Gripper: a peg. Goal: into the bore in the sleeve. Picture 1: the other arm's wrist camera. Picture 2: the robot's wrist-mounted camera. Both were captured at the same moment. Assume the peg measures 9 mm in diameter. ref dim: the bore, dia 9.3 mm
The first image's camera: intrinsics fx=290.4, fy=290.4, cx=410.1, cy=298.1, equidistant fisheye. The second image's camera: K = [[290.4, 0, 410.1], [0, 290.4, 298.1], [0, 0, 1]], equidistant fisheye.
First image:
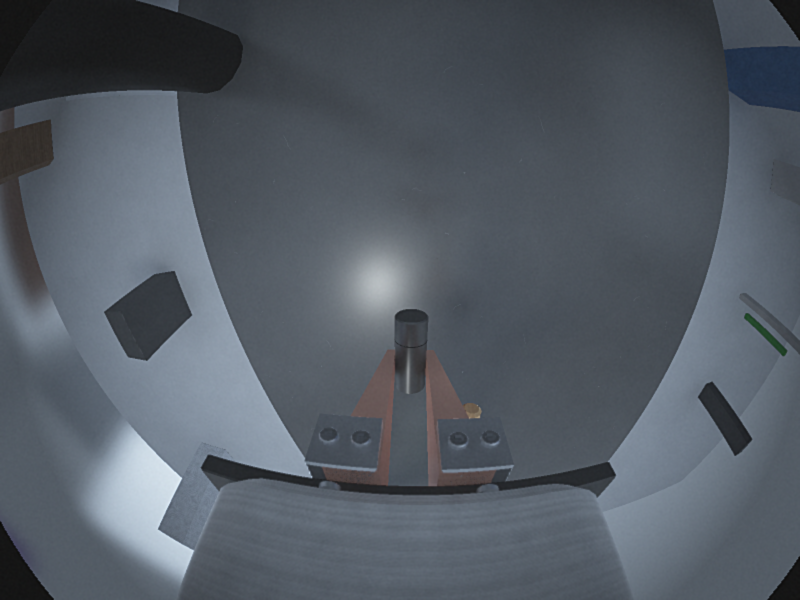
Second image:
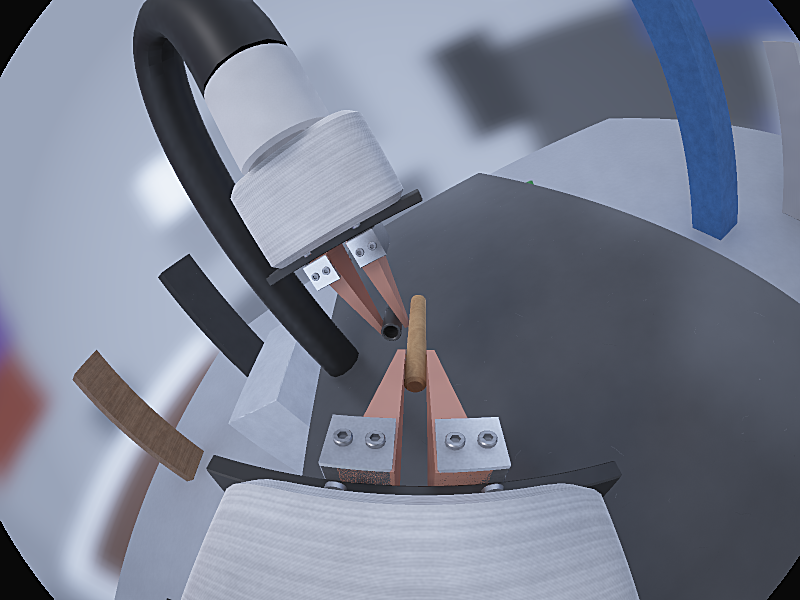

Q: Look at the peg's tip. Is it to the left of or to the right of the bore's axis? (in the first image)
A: Right
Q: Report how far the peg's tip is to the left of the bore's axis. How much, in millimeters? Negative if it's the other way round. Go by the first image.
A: -28.2
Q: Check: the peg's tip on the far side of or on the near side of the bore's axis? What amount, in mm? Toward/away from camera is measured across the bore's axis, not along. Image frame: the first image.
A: Near side, 9.6 mm
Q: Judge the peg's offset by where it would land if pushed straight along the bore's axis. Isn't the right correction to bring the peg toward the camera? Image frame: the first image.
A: No
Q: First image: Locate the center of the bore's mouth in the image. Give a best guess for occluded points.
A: (410, 384)
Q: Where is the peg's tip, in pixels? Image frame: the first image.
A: (471, 408)
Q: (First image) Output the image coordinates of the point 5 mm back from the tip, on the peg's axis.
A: (469, 415)
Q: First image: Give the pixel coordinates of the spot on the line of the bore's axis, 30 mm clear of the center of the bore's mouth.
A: (409, 428)
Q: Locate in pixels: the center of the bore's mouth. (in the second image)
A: (391, 332)
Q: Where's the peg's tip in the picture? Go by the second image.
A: (418, 300)
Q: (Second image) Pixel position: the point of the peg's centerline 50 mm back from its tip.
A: (416, 351)
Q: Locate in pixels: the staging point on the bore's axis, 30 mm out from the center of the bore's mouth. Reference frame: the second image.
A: (386, 360)
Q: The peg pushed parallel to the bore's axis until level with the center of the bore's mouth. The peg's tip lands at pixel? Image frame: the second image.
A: (418, 299)
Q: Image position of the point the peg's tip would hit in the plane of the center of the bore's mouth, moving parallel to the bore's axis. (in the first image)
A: (472, 404)
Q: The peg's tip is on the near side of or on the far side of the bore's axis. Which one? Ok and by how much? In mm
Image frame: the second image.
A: Near side, 25.6 mm
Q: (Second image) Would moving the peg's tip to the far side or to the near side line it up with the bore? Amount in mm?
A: Far side, 25.6 mm
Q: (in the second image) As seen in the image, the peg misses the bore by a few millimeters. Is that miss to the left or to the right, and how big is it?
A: To the right, 15.3 mm
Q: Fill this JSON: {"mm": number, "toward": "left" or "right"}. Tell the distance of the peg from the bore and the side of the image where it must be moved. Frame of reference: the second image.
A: {"mm": 15.3, "toward": "left"}
